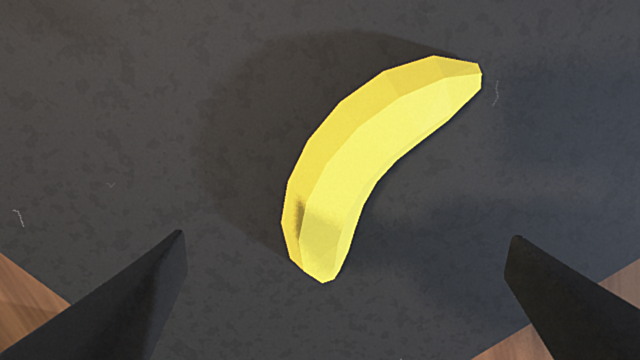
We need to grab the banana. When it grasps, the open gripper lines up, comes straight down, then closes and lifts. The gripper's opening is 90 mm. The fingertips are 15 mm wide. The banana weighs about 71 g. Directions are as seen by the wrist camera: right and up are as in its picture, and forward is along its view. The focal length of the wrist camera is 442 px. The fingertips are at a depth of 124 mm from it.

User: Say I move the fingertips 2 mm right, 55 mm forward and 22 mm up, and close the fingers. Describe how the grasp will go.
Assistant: It slips out of the fingers as they lift.

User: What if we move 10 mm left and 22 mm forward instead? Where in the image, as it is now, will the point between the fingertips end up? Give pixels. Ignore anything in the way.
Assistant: [312, 241]

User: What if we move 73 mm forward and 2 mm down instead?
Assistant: [337, 231]
